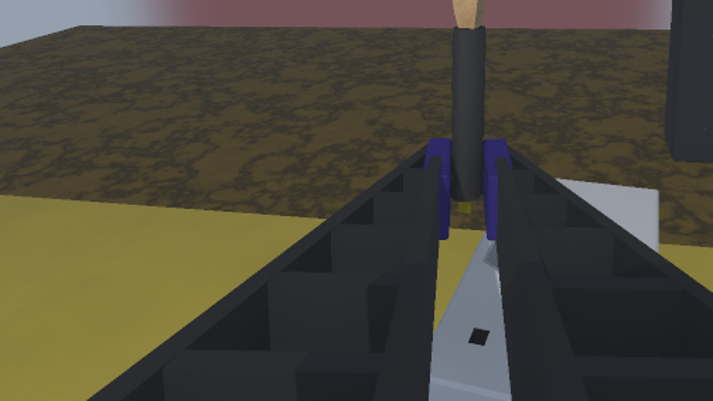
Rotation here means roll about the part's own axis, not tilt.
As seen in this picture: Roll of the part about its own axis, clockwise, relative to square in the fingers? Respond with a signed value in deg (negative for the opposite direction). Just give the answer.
17
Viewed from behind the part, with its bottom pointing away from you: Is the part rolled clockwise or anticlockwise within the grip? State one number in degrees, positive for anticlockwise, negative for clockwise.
-17
